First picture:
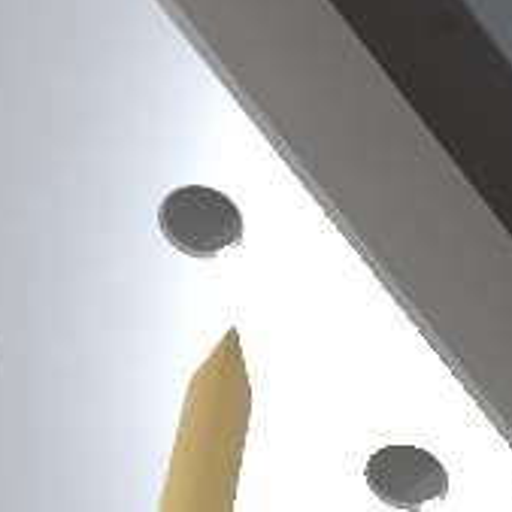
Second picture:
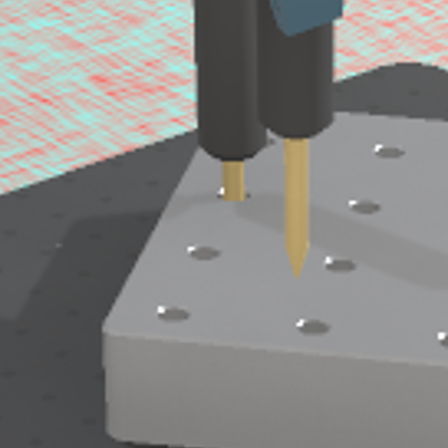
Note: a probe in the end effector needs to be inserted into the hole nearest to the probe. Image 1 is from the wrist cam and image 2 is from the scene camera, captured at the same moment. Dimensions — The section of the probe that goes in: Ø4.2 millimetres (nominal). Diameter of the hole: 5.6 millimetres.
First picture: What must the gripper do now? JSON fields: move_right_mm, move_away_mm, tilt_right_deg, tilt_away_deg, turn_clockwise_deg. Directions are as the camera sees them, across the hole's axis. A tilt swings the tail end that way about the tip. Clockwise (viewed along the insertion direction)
{"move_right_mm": -4.0, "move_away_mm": 1.4, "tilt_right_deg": -1, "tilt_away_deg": 3, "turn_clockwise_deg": 0}
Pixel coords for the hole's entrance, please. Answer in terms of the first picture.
(201, 222)
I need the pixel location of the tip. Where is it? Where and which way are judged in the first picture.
(233, 330)
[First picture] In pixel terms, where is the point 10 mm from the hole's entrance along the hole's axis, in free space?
(173, 315)
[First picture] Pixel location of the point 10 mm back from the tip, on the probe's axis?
(211, 437)
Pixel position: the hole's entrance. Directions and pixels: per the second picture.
(313, 326)
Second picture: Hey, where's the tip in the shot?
(296, 277)
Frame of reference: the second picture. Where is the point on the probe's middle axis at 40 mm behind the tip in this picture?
(295, 68)
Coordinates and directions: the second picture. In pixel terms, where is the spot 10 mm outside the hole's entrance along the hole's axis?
(313, 275)
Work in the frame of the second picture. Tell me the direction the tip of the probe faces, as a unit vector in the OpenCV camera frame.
[-0.05, 0.78, 0.62]
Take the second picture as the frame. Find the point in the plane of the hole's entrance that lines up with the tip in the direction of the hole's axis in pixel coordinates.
(297, 335)
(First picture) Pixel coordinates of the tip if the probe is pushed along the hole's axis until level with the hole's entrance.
(259, 224)
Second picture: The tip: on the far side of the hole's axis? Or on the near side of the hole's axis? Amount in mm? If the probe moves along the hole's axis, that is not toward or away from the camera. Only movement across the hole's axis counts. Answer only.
near side, 3 mm
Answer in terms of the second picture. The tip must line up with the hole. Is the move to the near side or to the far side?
far side
